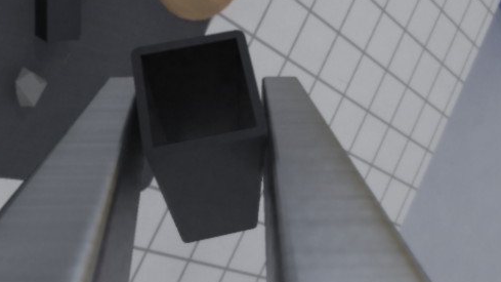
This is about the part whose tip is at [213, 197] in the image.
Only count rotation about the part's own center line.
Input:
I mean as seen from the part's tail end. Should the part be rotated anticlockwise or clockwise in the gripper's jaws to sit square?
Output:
Clockwise
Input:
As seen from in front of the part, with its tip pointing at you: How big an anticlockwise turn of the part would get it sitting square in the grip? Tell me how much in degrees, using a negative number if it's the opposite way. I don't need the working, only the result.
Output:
11
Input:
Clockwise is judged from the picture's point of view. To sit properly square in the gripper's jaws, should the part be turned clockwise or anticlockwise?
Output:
Clockwise
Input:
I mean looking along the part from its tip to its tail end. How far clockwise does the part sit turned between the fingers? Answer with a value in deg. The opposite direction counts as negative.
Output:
11
